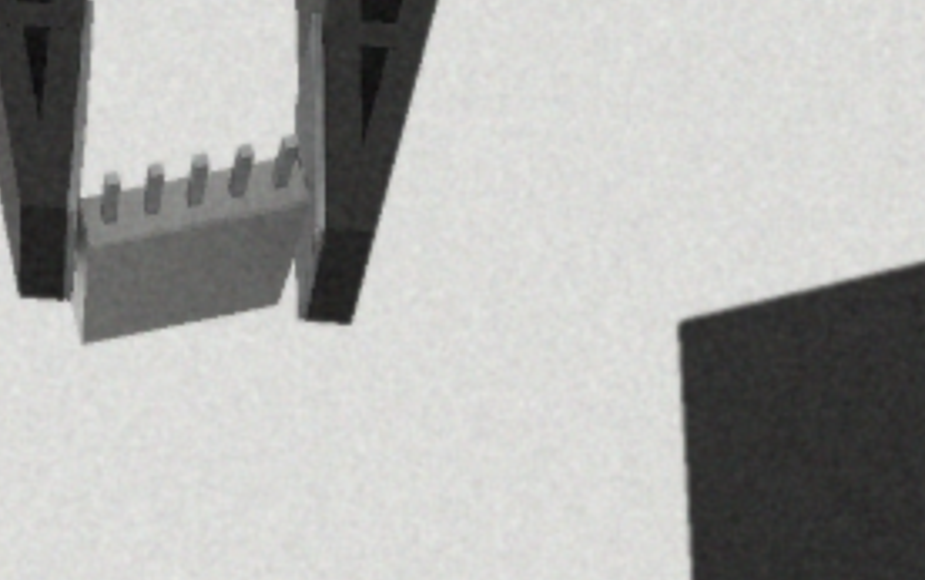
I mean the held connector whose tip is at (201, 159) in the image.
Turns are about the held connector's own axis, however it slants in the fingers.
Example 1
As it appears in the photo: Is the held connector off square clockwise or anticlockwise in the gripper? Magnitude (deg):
17° anticlockwise

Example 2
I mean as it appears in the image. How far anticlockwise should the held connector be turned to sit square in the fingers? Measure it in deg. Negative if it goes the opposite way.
-17

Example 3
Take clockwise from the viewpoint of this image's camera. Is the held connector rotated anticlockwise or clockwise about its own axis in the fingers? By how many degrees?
17° anticlockwise

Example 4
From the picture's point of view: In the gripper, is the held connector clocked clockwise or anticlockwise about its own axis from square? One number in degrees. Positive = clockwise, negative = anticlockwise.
-17

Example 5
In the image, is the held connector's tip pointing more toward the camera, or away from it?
toward
